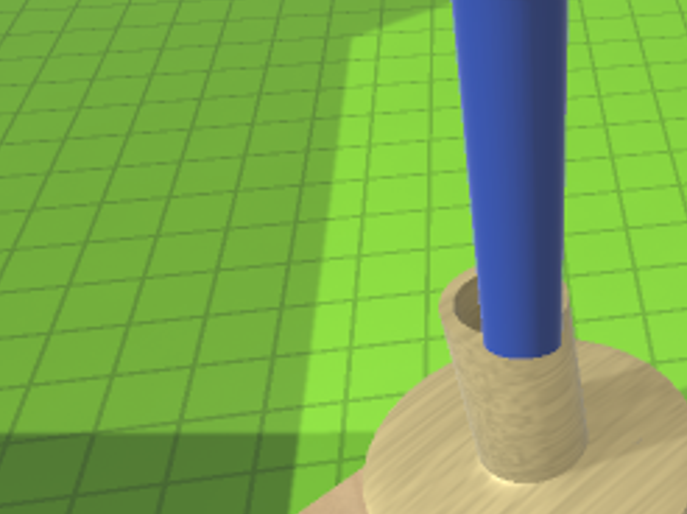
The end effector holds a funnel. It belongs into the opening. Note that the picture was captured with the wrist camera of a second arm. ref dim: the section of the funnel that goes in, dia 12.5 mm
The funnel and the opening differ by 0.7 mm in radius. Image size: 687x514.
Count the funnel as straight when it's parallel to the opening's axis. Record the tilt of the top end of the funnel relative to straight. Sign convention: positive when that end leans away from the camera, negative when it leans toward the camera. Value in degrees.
17°

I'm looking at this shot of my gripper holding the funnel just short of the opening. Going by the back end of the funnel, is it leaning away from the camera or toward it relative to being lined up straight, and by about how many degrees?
Away from the camera, 17°

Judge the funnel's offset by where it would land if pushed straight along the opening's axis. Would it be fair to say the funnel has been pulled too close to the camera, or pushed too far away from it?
pulled

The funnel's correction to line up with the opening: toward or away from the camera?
Away

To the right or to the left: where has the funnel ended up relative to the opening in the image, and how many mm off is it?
To the right, 1 mm

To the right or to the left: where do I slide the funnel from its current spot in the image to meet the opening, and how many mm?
To the left, 1 mm

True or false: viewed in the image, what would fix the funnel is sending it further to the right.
False

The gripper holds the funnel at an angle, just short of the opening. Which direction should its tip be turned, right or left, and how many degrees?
Right, 8 degrees

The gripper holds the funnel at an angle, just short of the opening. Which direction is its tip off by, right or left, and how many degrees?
Left, 8 degrees

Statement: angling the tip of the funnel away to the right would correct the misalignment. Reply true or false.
true
